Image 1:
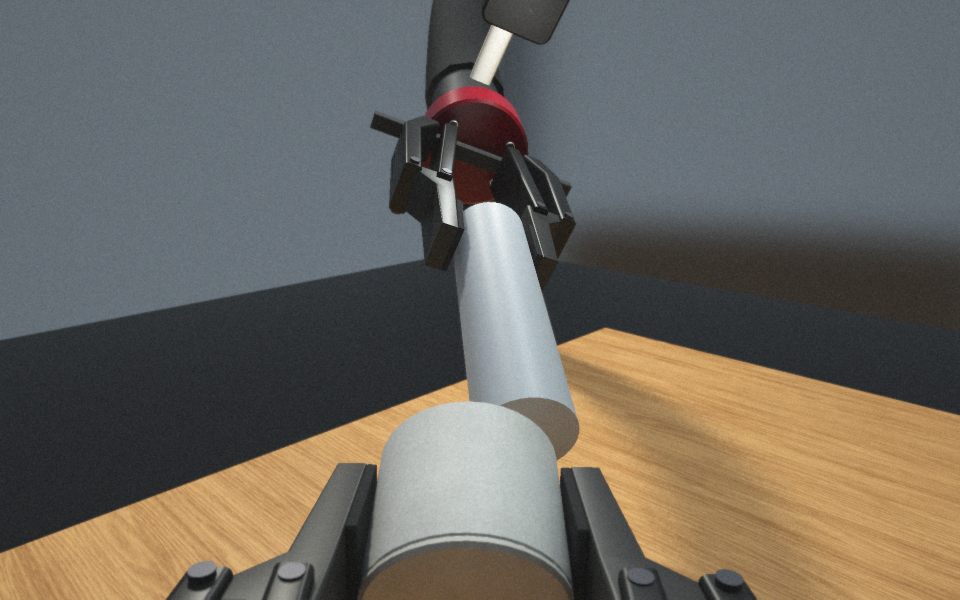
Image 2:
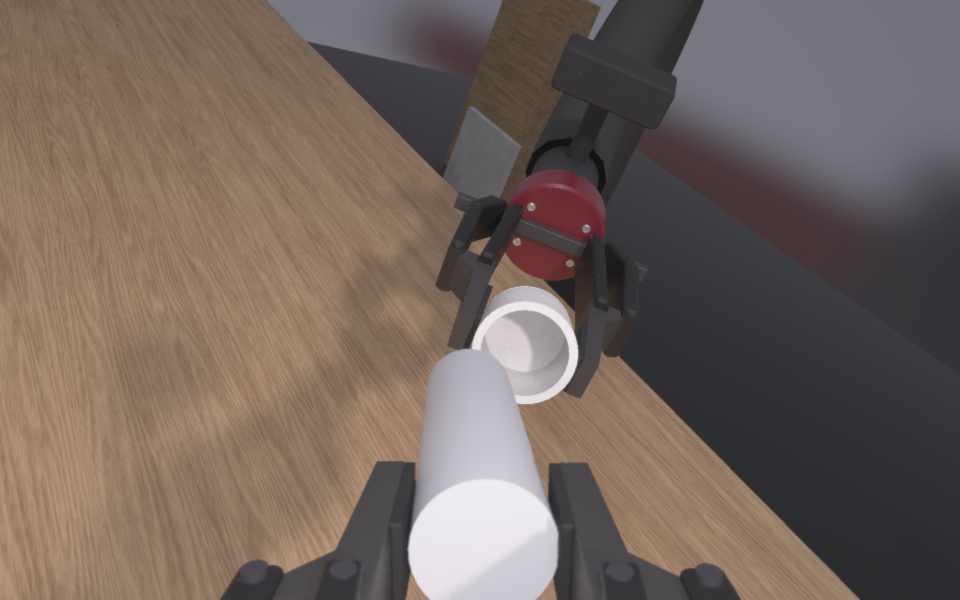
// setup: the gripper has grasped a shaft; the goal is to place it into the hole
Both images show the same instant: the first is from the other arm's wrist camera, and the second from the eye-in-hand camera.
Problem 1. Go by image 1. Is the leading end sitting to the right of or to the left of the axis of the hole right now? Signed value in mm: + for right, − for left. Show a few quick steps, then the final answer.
Leading end at [526, 435], hole at [468, 468]
Gap along the axis ≈ 26.5 mm
Pushed straight in, it lands at [532, 507]
Its miss has a component of 62.4 px right
Scale that way ≈ 3.91 px/mm
Offset = 62.4 / 3.91 = 16.0 mm
Final answer: +16.0

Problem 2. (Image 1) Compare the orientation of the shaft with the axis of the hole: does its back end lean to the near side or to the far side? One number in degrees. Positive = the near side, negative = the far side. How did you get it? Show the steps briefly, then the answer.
Leading end at [526, 435]
50 mm back along its center line: [506, 329]
If it were straight, that would be at [518, 336]
The difference has a component of 8.1 px to the near side
At about 2.28 px/mm, that's 8.1 / 2.28 = 3.6 mm
Its back end leans asin(3.6 / 50) = 4° that way, so its leading end points to the far side
Final answer: +4

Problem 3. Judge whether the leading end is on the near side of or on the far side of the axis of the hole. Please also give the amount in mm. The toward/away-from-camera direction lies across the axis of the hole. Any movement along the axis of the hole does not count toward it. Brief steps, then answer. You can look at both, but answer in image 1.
Image 1: leading end at [526, 435], hole at [468, 468]
Image 2: leading end at [468, 389], hole at [524, 353]
Let g be the gap along the axis, d the offset away from image 1's camera, and s the offset to the right in image 1
s ≈ 16.0 mm
In image 1 it looks 9.5 mm out along the axis: 0.73 g - 0.68 d + 0.04 s = 9.5
In image 2 it looks 13.8 mm out along the axis: 0.26 g + 0.87 d - 0.41 s = 13.8
Solving: g = 26.5 mm, d = 15.5 mm
Final answer: 15.5 mm to the far side
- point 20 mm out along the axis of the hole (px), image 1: [470, 413]
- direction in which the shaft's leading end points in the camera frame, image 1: [0.09, 0.59, -0.80]
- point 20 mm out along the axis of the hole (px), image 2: [524, 367]
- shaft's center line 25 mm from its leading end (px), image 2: [470, 410]
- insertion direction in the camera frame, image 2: [0.07, -0.18, 0.98]
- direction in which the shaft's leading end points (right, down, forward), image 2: [-0.05, -0.16, 0.99]
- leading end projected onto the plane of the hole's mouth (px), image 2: [474, 369]
